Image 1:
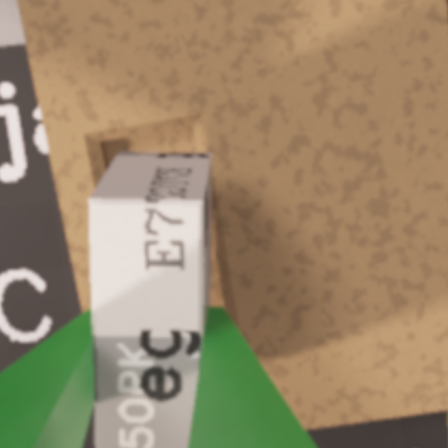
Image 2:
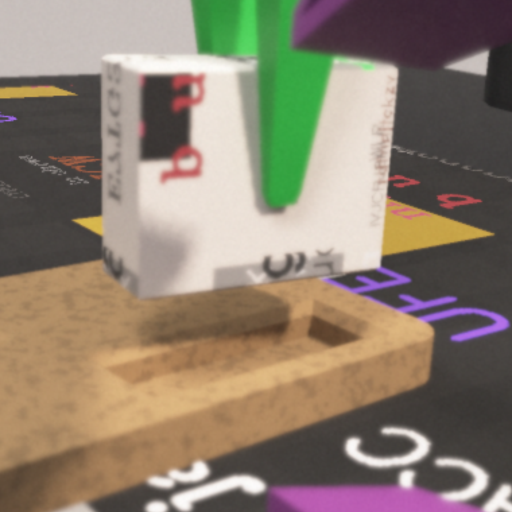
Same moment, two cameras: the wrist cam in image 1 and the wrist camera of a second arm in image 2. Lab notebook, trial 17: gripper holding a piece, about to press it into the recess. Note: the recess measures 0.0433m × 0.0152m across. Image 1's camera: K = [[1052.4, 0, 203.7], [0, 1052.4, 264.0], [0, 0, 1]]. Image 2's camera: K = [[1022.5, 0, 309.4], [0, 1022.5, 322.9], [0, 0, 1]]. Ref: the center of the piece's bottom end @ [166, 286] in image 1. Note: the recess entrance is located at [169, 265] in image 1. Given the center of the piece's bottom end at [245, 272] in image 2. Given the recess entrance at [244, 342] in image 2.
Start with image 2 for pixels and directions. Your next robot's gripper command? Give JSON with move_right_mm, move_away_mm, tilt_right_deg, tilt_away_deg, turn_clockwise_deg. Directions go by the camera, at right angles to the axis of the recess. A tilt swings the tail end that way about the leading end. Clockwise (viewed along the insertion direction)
{"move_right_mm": 0.2, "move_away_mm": -0.2, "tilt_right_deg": 0, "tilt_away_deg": 0, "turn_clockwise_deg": -10}
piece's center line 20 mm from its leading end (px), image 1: [155, 331]
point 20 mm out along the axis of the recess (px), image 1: [159, 303]
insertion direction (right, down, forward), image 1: [0.04, -0.28, 0.96]
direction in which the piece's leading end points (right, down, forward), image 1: [0.04, -0.28, 0.96]
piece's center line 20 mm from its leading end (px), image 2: [251, 144]
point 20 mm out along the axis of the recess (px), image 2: [249, 221]
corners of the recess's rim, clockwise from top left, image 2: [101, 356], [312, 304], [373, 330], [158, 391]
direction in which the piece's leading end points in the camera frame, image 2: [-0.06, 0.93, 0.35]
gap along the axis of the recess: 1.18 cm
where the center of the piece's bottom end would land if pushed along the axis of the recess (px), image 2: [243, 341]
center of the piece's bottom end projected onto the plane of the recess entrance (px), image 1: [171, 265]
